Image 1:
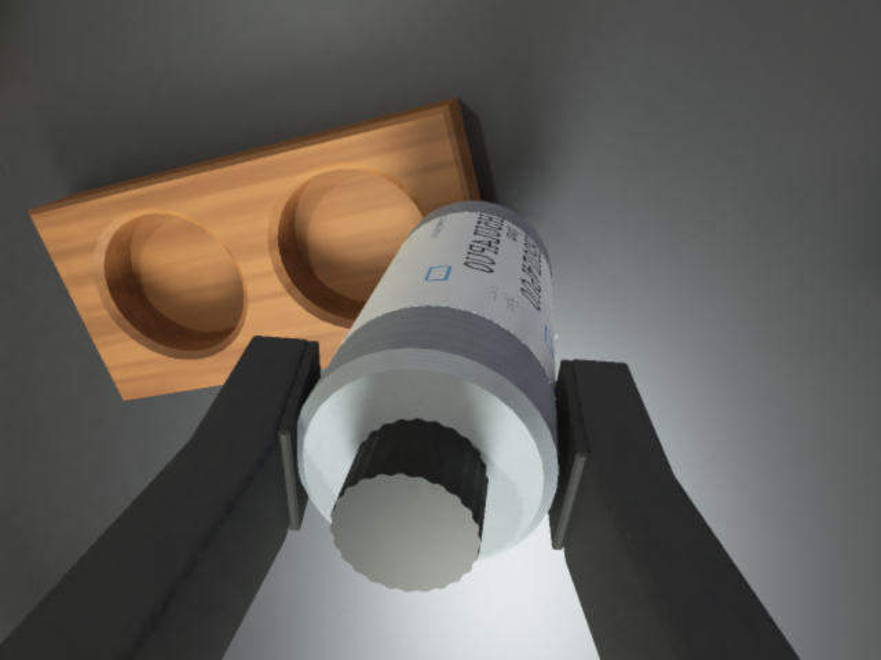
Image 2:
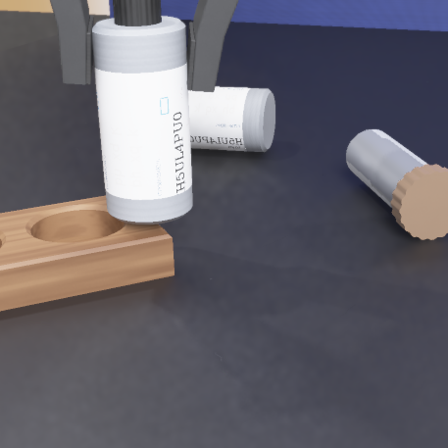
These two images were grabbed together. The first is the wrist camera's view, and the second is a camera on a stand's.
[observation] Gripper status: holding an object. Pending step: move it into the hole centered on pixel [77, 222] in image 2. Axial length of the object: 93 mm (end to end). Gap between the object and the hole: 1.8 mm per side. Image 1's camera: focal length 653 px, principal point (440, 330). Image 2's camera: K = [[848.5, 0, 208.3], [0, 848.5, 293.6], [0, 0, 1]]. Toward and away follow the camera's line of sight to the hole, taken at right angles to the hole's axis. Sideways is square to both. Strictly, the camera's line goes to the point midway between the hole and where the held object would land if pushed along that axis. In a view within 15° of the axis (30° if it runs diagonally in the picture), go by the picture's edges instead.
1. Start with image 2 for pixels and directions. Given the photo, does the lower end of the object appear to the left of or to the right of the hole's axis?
Right
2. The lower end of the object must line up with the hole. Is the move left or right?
Left
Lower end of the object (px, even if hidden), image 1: (474, 273)
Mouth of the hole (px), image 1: (351, 250)
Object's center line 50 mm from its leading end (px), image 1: (449, 368)
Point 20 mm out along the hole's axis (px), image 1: (328, 277)
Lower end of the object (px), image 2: (150, 210)
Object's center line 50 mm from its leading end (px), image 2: (143, 99)
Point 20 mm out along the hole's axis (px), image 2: (72, 180)
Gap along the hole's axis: 4.2 mm
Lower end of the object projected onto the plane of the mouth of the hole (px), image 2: (150, 218)
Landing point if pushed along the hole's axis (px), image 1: (476, 268)
